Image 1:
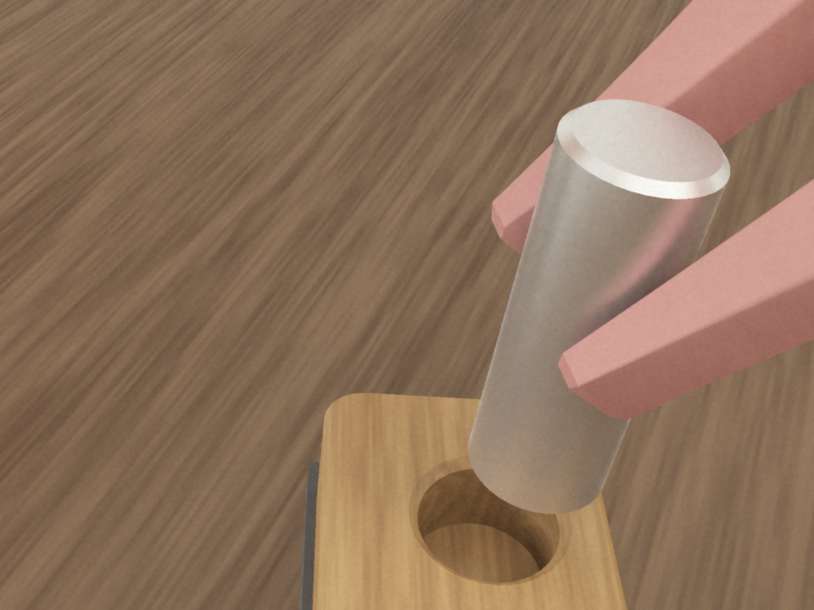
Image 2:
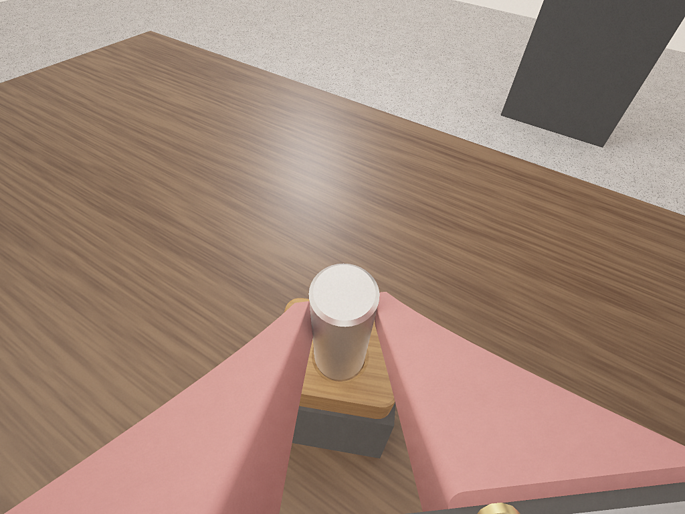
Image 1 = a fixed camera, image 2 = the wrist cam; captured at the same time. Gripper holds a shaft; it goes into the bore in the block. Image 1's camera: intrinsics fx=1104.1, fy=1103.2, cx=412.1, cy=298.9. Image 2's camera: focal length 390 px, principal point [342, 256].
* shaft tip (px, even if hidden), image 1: [534, 464]
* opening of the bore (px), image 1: [490, 516]
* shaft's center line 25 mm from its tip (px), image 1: [570, 362]
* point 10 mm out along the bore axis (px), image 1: [499, 480]
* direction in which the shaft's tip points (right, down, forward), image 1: [-0.16, 0.77, 0.62]
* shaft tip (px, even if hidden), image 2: [339, 355]
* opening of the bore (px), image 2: [340, 355]
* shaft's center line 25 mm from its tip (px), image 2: [341, 336]
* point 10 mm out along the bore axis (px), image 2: [340, 347]
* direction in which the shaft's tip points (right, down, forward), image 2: [-0.03, 0.54, 0.84]
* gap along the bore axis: 1.45 cm
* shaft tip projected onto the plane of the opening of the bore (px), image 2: [338, 365]
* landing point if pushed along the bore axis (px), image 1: [520, 517]
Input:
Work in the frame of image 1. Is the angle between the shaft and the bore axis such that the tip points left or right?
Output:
left
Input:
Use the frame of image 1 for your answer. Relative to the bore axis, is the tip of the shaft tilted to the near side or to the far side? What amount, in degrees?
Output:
1° to the near side
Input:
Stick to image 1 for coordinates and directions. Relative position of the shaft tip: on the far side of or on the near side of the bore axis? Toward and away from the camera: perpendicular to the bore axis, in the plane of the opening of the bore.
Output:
far side
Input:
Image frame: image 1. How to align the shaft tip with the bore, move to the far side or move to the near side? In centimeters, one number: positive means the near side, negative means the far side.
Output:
+0.18
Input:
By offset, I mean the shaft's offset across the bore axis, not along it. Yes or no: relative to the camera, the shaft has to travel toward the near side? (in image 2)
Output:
No
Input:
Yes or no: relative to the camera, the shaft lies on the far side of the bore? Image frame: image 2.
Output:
No
